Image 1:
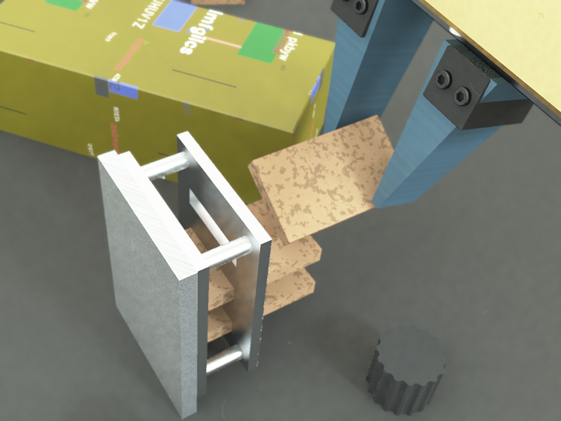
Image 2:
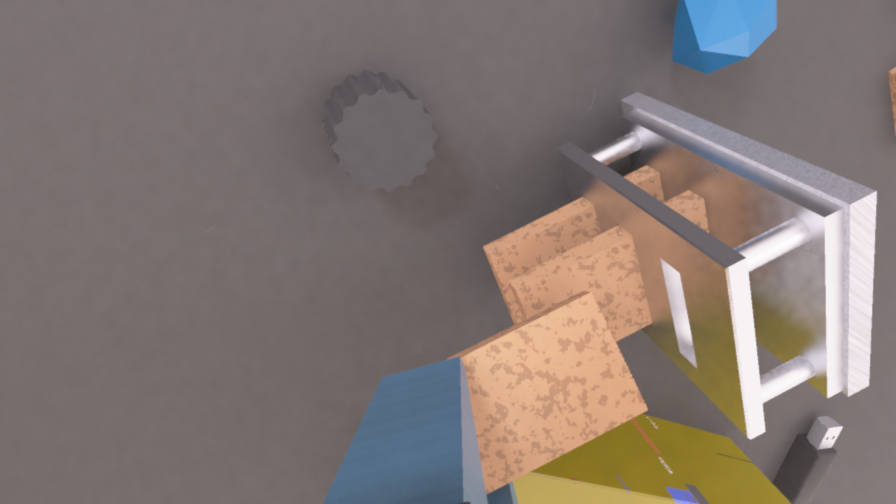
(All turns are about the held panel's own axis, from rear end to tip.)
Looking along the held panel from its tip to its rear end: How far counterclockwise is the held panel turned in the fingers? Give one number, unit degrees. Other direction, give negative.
-30.9

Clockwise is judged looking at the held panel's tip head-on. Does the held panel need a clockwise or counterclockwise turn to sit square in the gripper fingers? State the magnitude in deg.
30.9 degrees counterclockwise
